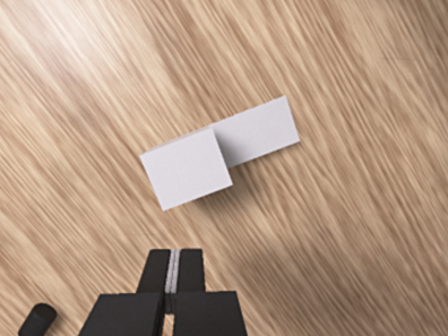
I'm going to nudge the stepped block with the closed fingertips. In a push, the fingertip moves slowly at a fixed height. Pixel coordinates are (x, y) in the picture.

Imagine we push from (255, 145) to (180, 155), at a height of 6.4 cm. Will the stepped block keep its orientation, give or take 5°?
No.
